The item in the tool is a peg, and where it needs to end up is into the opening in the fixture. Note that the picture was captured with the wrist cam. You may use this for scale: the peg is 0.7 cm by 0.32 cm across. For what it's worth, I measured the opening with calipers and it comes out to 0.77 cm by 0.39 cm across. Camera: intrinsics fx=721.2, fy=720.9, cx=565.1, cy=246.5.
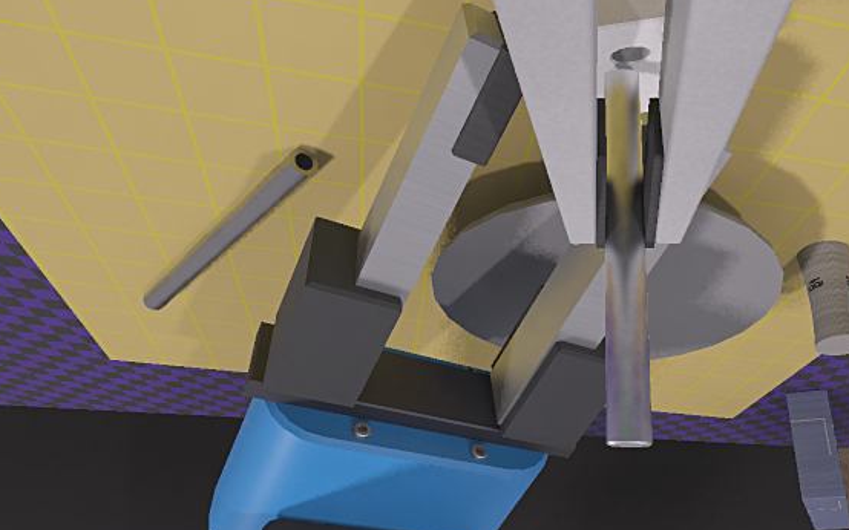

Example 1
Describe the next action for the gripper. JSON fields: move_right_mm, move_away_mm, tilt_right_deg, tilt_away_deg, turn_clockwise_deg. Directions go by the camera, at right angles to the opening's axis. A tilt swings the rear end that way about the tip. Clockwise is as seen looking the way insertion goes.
{"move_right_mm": 2.0, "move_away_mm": -2.2, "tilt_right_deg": 1, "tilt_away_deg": -4, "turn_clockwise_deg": -10}
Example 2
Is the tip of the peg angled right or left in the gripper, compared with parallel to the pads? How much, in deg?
0.4 deg right
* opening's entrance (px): [630, 55]
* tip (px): [621, 73]
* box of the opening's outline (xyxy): [611, 48, 650, 63]
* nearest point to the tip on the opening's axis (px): [631, 64]
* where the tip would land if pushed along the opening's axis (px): [621, 64]
